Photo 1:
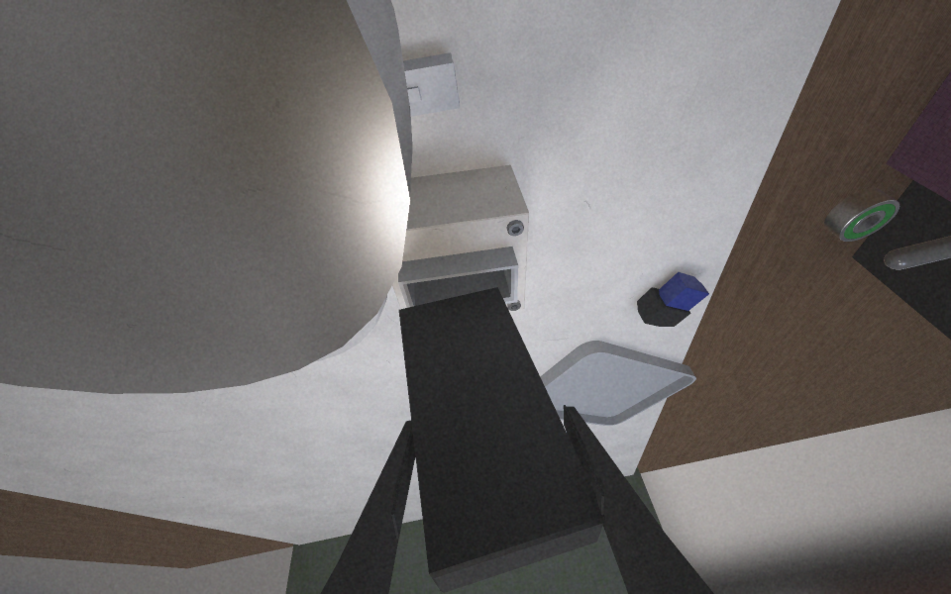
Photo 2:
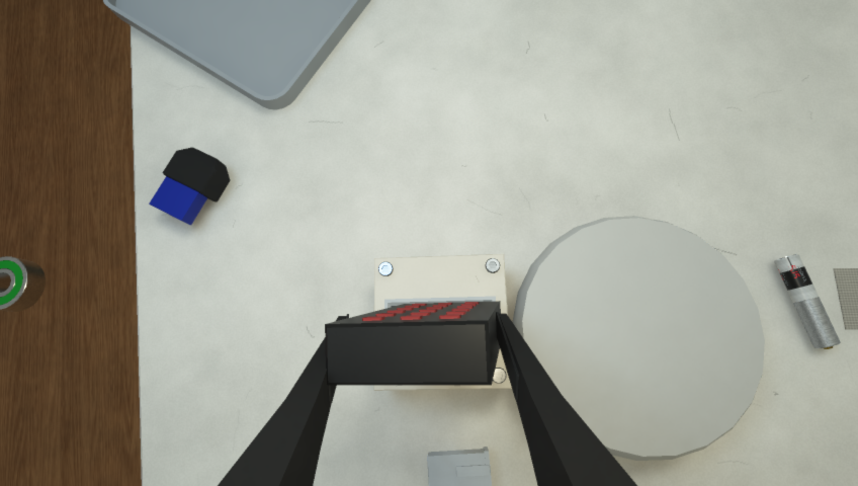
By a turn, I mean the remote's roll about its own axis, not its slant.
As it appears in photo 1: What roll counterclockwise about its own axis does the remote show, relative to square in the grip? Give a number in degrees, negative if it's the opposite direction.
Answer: 1
